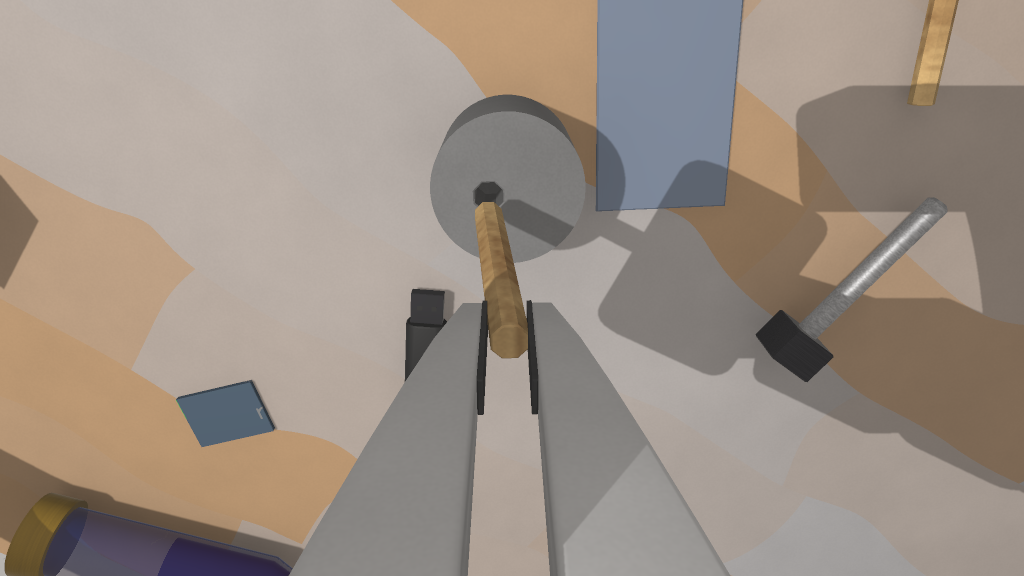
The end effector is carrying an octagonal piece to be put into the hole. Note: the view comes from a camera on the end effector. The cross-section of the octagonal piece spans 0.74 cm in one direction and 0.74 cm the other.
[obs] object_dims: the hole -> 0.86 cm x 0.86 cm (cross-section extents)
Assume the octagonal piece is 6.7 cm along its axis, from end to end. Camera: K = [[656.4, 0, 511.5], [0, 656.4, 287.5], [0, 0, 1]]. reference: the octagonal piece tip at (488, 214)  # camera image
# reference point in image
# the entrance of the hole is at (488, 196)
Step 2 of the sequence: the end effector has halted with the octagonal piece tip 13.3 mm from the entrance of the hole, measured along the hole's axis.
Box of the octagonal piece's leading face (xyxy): [474, 201, 501, 226]
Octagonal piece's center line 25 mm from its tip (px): (494, 250)
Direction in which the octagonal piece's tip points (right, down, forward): [-0.09, -0.46, 0.88]
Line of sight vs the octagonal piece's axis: 21°
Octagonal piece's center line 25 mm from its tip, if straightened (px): (485, 244)
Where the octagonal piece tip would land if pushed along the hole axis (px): (489, 200)

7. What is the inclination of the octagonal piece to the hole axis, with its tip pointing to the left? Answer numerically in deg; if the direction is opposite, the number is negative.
5

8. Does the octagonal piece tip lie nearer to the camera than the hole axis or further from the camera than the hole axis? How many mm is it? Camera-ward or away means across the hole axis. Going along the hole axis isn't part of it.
Further, 1.2 mm

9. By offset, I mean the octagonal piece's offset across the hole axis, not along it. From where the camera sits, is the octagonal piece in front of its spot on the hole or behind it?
behind

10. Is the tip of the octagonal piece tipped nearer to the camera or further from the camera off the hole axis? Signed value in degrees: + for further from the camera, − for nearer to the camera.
-3

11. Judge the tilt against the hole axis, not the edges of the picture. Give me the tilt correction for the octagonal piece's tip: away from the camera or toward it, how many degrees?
Away from the camera, 3°
